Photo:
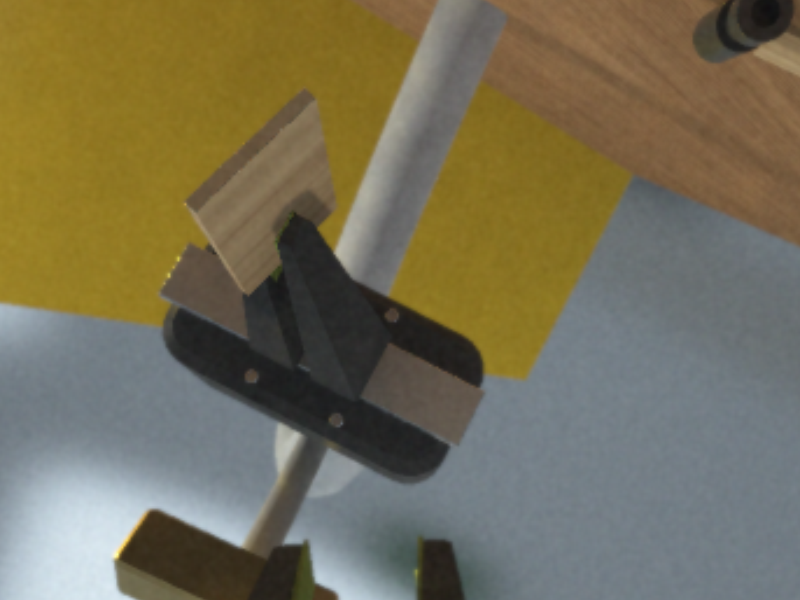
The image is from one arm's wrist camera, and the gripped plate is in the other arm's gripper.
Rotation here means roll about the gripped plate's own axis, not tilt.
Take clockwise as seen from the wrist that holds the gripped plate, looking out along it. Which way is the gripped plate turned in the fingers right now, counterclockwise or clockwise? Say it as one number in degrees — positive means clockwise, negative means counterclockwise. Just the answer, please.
-16

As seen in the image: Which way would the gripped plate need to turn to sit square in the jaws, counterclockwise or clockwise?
Counterclockwise

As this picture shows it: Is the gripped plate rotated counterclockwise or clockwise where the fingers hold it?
Clockwise
